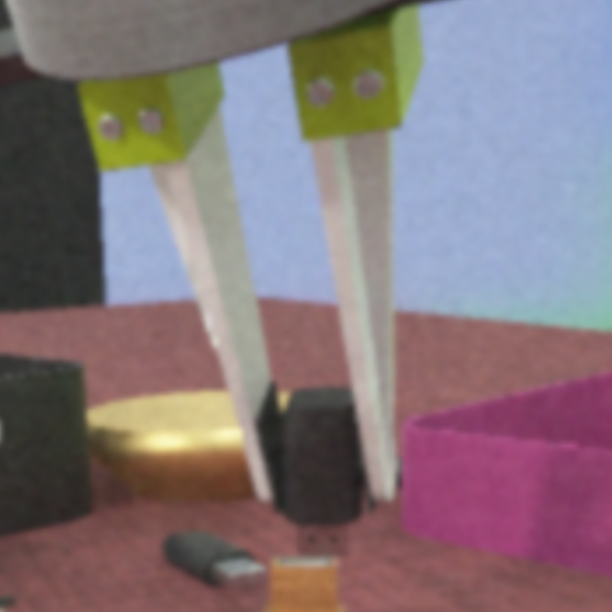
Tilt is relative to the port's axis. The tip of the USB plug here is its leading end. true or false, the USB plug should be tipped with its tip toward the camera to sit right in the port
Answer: true
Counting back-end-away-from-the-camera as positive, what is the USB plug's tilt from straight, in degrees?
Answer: -24.0 degrees
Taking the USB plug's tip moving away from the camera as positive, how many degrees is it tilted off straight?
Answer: 24.0°
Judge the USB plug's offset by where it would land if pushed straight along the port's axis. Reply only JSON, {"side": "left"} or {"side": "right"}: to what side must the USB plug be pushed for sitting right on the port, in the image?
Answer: {"side": "left"}
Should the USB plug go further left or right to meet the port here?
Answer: left
